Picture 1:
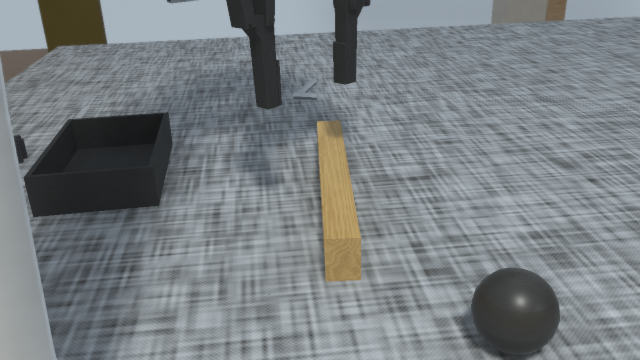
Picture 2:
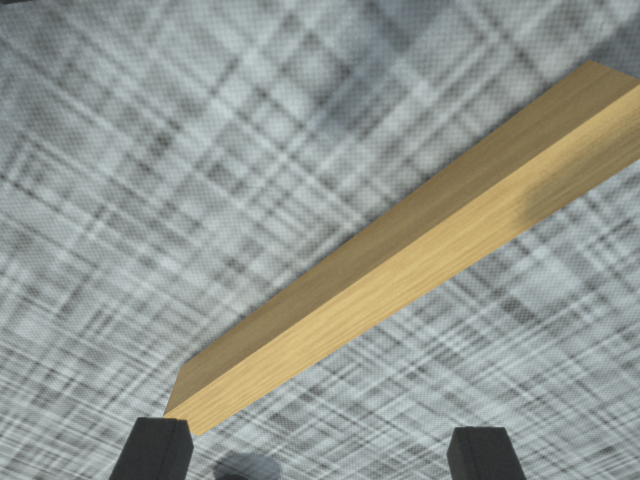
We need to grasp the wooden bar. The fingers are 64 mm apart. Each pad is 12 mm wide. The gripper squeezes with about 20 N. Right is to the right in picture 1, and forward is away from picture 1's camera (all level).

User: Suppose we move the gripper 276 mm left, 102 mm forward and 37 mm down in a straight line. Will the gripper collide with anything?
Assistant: No
